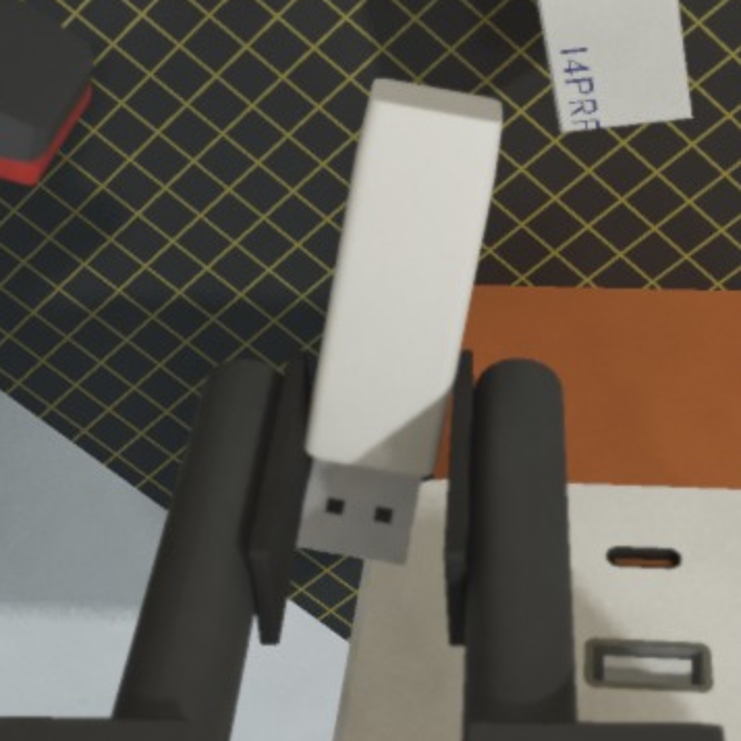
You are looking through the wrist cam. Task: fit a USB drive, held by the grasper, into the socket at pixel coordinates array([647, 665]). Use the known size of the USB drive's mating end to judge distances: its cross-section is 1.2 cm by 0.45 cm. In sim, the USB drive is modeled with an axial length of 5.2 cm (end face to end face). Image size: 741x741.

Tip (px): (352, 545)
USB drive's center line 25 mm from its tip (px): (391, 337)
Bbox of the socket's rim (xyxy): [592, 644, 705, 686]
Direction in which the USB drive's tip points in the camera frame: [-0.18, 0.96, 0.20]
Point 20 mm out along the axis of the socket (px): (651, 530)
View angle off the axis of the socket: 39.6 degrees
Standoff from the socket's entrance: 13.4 mm
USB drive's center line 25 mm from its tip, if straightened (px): (335, 366)
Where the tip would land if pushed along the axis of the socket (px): (360, 632)
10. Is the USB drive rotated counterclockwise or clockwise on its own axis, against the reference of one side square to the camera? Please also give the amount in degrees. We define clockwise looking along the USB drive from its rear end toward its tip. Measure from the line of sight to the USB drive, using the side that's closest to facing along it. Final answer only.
1.2 degrees counterclockwise
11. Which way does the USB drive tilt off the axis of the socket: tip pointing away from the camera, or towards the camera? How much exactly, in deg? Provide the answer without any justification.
14.4 degrees towards
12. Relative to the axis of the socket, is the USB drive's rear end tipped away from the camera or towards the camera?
Away
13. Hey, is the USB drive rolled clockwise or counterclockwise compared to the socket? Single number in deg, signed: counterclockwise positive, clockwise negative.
2.8
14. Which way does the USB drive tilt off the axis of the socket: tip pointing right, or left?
Left
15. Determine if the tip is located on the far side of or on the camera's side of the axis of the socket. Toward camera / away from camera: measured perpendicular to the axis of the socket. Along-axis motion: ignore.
Far side
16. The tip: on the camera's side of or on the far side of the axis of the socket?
Far side
